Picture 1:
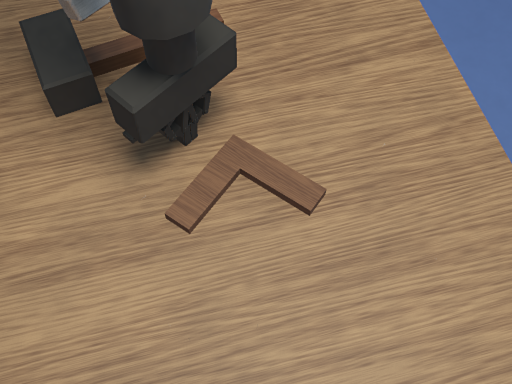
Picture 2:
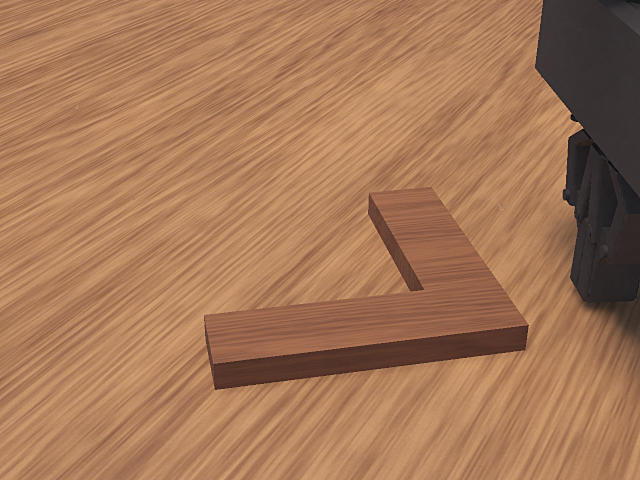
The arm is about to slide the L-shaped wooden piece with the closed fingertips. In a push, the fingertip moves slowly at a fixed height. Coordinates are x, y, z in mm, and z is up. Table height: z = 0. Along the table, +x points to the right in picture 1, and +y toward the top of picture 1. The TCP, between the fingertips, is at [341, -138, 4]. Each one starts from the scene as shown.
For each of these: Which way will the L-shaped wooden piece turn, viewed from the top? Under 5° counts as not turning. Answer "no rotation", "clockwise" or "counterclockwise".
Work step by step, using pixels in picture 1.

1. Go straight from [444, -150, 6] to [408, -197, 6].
Center of mass: [242, 181]
Path: [285, 144] to [250, 184]
Looking along the push, its line passes 8 mm left of the center of mass.
Pushing on the left turns it clockwise.
Answer: clockwise

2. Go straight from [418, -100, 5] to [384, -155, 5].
Center of mass: [242, 181]
Path: [260, 105] to [227, 149]
Looking along the push, its line passes 34 mm right of the center of mass.
Pushing on the right turns it counterclockwise.
Answer: counterclockwise

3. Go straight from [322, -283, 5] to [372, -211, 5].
Center of mass: [242, 181]
Path: [155, 266] to [213, 197]
Looking along the push, its line passes 13 mm left of the center of mass.
Pushing on the left turns it clockwise.
Answer: clockwise

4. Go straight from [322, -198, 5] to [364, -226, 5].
Center of mass: [242, 181]
Path: [162, 184] to [203, 210]
Looking along the push, its line passes 47 mm right of the center of mass.
Pushing on the right turns it counterclockwise.
Answer: counterclockwise

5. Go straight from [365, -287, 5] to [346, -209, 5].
Center of mass: [242, 181]
Path: [202, 271] to [185, 194]
Looking along the push, its line passes 57 mm left of the center of mass.
Pushing on the left turns it clockwise.
Answer: clockwise
